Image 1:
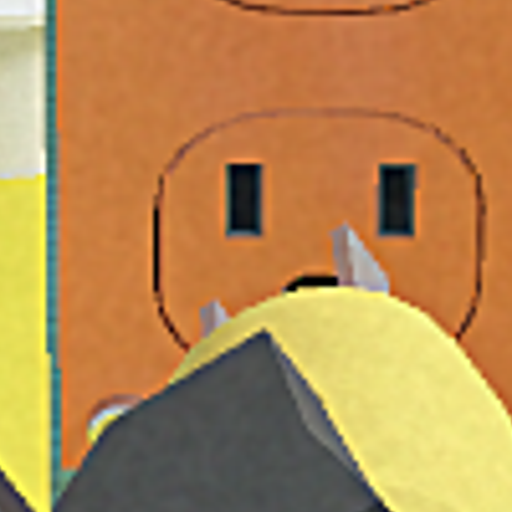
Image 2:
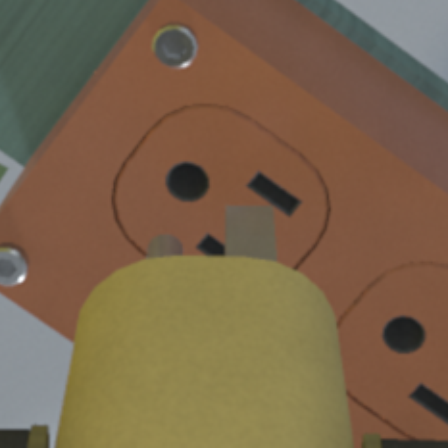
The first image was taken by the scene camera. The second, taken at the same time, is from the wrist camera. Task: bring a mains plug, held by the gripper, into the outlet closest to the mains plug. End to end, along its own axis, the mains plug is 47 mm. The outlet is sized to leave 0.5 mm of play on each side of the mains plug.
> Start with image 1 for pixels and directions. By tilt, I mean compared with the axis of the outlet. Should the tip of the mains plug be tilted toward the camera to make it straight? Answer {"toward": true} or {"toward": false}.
{"toward": true}
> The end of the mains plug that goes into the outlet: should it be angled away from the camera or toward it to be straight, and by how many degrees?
Toward the camera, 9°
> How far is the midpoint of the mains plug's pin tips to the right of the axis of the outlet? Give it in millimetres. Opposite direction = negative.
0
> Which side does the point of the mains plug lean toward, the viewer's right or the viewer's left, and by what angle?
The viewer's left, 3°
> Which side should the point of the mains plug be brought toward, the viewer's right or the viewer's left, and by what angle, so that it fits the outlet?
The viewer's right, 3°
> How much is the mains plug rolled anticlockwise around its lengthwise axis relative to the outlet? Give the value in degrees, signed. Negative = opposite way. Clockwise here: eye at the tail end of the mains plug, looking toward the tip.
33
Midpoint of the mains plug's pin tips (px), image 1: x=327, y=334
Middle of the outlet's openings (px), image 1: x=318, y=249
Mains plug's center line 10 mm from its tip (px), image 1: x=335, y=401
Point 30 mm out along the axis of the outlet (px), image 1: x=327, y=496
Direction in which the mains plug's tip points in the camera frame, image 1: [-0.04, -0.41, 0.91]
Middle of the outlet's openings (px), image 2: x=220, y=205
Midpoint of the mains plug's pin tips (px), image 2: x=209, y=247
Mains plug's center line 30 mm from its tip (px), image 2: x=205, y=430
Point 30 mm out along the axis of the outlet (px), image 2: x=191, y=333
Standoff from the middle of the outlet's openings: 11 mm
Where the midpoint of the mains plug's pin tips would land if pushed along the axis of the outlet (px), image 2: x=218, y=207
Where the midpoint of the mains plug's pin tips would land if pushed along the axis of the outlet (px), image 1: x=323, y=249
